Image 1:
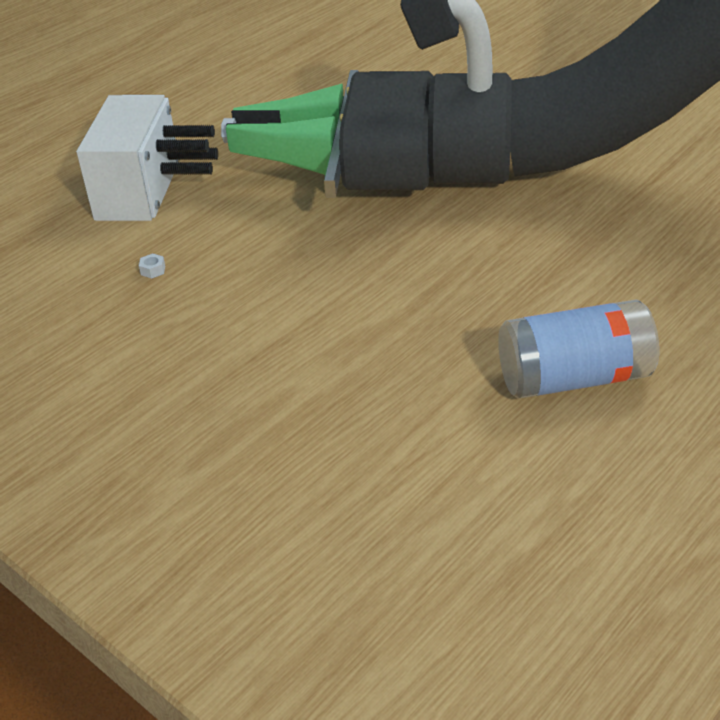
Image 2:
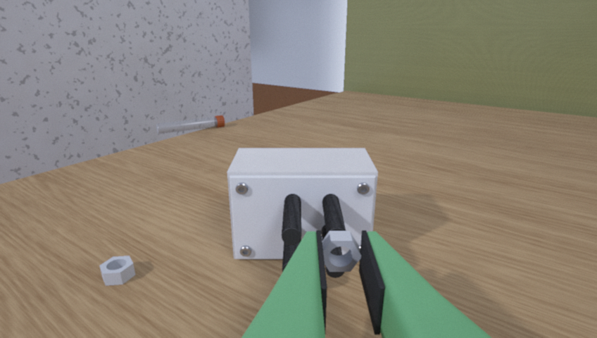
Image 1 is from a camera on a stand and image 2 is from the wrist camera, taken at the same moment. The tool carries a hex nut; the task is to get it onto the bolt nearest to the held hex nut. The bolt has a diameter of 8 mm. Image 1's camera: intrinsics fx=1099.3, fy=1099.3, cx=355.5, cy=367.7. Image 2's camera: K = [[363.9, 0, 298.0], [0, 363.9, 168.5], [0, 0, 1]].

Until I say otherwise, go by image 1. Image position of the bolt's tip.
(213, 131)
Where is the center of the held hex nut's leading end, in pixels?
(223, 130)
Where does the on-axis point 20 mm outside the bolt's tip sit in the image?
(245, 131)
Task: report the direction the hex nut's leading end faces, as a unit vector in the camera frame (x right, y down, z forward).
[-0.99, -0.02, 0.12]
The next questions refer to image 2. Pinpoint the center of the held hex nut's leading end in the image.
(338, 245)
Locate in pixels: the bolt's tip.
(337, 236)
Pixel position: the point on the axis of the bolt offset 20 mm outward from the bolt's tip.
(343, 268)
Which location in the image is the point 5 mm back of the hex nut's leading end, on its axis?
(340, 253)
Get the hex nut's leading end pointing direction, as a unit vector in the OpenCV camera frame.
[0.00, -0.36, 0.93]
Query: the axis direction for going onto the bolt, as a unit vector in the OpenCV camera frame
[0.00, -0.36, 0.93]
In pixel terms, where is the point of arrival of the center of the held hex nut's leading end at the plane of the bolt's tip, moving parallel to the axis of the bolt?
(337, 236)
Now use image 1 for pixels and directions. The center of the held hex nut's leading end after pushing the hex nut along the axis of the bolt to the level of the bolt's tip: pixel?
(213, 130)
